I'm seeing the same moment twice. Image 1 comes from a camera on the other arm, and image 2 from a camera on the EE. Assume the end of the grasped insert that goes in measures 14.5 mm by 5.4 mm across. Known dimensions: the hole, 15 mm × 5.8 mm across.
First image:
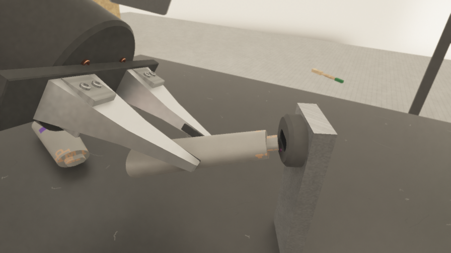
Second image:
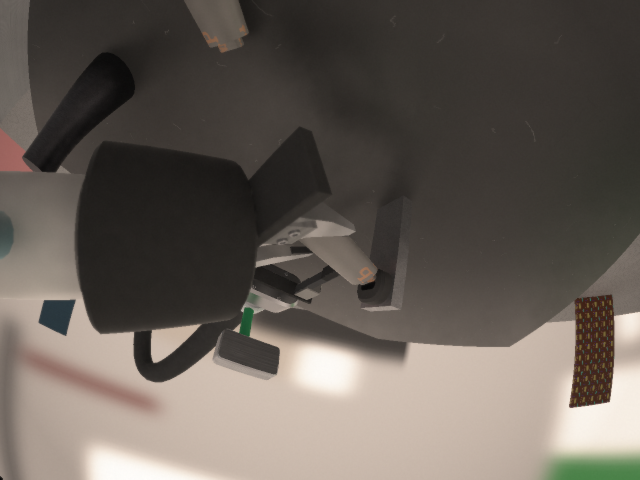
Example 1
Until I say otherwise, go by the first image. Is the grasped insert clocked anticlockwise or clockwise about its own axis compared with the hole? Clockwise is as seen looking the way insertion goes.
Anticlockwise
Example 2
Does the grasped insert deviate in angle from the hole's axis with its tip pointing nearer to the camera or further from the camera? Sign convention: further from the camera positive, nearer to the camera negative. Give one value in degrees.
-14
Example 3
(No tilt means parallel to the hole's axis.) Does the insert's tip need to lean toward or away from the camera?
It needs to lean away from the camera.
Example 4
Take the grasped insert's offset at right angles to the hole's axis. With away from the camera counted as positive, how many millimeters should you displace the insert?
-3.1 mm
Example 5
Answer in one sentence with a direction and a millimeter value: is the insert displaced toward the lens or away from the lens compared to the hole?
It is displaced 3.1 mm away from the lens.
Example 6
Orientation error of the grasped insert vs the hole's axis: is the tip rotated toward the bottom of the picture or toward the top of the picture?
Up
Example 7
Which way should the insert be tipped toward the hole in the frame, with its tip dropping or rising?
dropping
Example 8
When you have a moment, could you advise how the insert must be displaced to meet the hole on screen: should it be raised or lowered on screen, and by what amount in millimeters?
Raised, 1.4 mm
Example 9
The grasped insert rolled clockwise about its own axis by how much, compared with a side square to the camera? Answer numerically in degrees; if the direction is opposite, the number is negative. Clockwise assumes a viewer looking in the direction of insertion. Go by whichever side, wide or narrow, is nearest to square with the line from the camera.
18
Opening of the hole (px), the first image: (282, 140)
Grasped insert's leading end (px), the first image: (278, 142)
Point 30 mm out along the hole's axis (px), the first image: (224, 136)
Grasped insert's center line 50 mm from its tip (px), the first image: (188, 153)
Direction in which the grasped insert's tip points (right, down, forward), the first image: [0.97, -0.14, -0.21]
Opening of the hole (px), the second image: (367, 285)
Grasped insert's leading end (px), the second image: (368, 280)
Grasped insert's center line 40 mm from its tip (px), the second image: (329, 243)
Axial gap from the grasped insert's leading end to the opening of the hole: 1.7 mm
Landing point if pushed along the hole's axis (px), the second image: (370, 281)
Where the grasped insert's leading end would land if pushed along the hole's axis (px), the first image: (281, 142)
